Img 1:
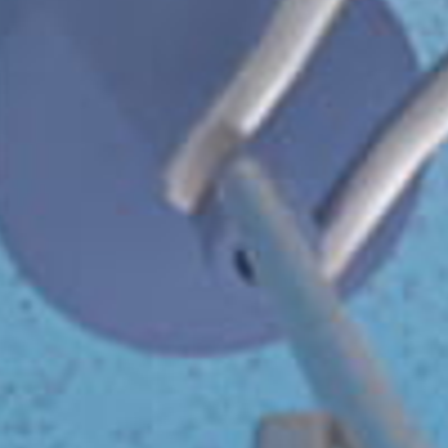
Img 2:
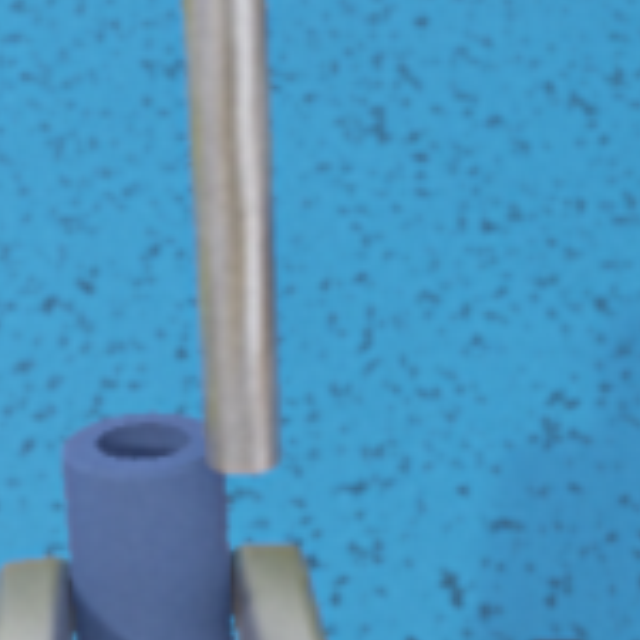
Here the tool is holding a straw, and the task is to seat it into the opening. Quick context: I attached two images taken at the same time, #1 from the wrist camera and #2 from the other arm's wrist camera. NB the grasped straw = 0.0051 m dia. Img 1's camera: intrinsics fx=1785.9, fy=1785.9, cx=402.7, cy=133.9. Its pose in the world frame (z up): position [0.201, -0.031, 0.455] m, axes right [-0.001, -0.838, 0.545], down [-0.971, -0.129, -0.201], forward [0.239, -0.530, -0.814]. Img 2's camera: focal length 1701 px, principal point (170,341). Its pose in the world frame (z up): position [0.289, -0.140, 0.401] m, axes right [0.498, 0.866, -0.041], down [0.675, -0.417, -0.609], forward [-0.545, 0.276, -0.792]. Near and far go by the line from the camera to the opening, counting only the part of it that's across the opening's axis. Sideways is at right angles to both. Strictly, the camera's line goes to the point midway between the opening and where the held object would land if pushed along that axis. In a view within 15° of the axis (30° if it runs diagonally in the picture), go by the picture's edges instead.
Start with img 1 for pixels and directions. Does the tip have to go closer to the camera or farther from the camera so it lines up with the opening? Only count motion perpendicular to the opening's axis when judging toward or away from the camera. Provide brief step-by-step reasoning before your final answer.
Img 1: tip at (241,185), opening at (267,257)
Img 2: tip at (243,458), opening at (142,440)
Let g be the gap along the axis, d the offset away from img 1's camera, and s the offset to the right in img 1
s ≈ 1.0 mm
In img 1 it looks -7.1 mm out along the axis: 0.37 g + 0.93 d - 0.01 s = -7.1
In img 2 it looks -1.5 mm out along the axis: 0.92 g + 0.17 d - 0.34 s = -1.5
Solving: g = 0.2 mm, d = -7.7 mm
Answer: farther
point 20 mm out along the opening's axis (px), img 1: (307,335)
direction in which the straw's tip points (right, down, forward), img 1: [-0.24, -0.27, 0.93]
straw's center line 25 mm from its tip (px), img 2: (227,72)
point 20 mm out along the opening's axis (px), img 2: (124,147)
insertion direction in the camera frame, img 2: [0.05, 0.94, 0.33]
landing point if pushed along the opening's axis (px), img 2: (244,460)
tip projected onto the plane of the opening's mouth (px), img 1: (241,184)
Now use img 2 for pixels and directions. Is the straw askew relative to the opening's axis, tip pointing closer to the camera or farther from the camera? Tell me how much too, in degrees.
0°
